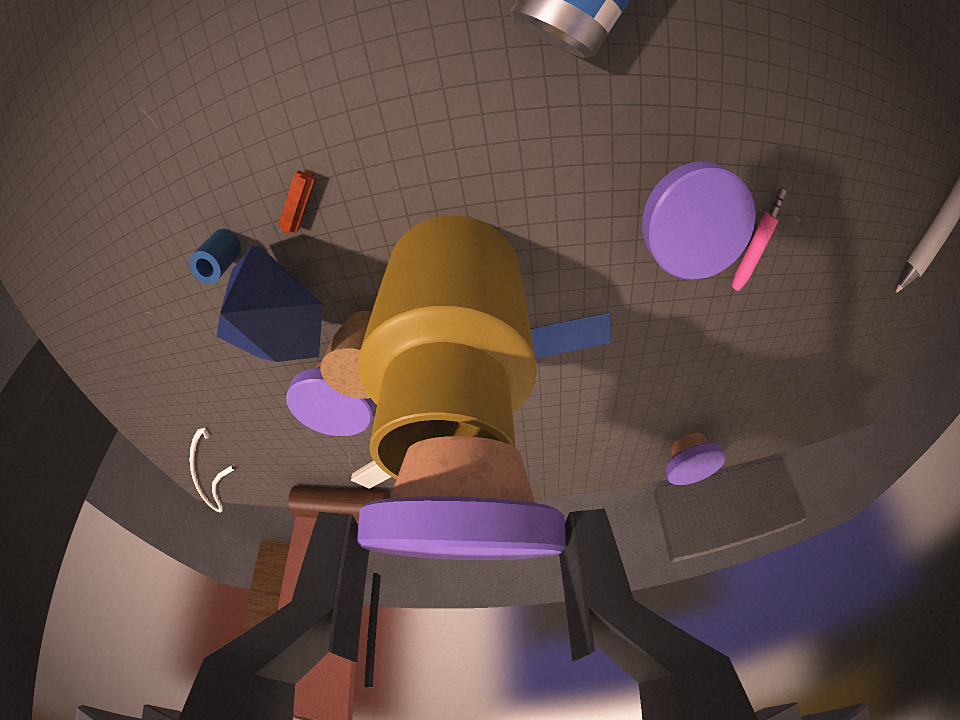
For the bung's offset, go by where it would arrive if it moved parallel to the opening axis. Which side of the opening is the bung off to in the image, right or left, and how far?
Right, 5.3 mm
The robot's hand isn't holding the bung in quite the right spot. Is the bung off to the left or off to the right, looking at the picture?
It's off to the right.
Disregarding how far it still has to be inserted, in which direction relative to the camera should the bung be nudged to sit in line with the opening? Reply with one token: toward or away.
away
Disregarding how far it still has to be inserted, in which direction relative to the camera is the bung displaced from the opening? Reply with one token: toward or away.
toward
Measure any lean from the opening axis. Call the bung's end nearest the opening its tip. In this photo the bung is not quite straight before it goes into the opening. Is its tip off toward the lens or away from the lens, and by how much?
Toward the lens, 13°
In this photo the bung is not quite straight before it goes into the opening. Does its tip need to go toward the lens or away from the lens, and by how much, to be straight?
Away from the lens, 13°
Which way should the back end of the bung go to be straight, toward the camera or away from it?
Toward the camera, by 13°.
